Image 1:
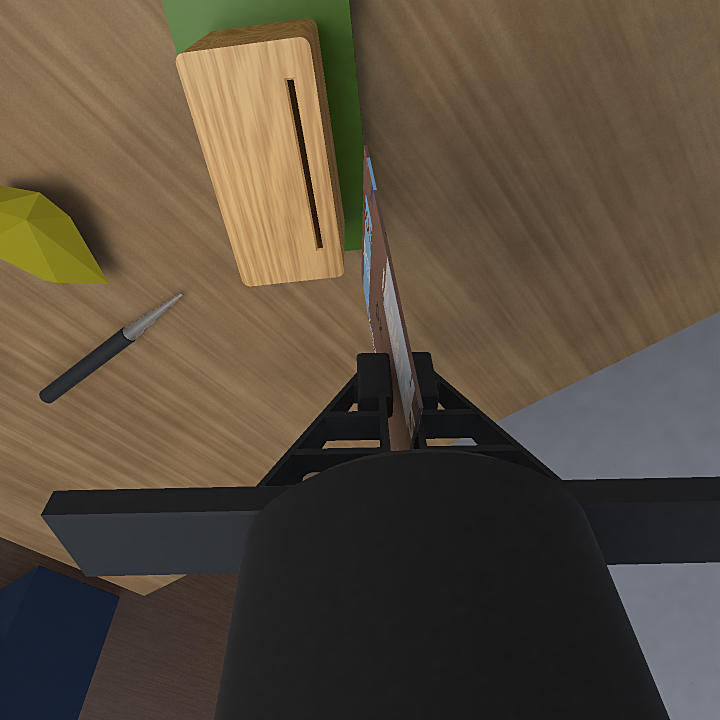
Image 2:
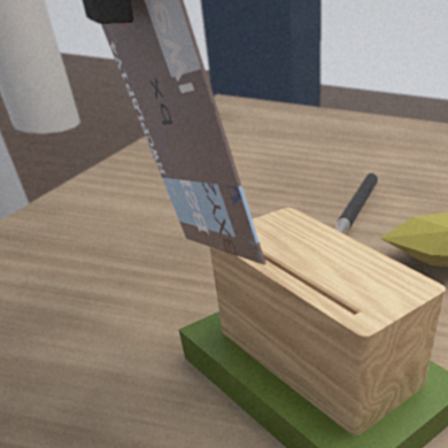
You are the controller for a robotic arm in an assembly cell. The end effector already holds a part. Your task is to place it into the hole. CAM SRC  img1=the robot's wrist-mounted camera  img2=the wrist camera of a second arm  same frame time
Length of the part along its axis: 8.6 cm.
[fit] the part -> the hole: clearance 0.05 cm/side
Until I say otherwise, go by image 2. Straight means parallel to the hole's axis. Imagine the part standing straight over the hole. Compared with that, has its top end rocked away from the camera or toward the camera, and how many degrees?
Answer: Away from the camera, 11 degrees.
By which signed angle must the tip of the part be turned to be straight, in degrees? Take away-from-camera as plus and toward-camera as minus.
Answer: +11°
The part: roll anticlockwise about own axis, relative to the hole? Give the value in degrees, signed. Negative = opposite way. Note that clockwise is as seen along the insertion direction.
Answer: -6
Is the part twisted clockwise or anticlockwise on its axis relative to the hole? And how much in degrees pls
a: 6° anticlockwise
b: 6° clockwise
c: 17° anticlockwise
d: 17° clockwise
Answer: b
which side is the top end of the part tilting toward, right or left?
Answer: left
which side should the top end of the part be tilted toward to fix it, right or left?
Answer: right
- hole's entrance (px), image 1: (306, 173)
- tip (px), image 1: (363, 218)
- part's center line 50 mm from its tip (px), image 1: (386, 340)
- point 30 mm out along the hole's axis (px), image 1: (300, 212)
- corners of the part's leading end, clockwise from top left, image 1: (363, 149), (366, 148), (363, 272), (361, 272)
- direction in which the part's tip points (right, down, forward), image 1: [-0.12, -0.83, 0.55]
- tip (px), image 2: (221, 250)
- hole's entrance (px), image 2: (295, 274)
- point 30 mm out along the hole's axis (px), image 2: (292, 180)
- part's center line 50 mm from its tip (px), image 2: (151, 56)
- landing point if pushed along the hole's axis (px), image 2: (224, 274)
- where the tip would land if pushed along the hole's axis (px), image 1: (363, 207)
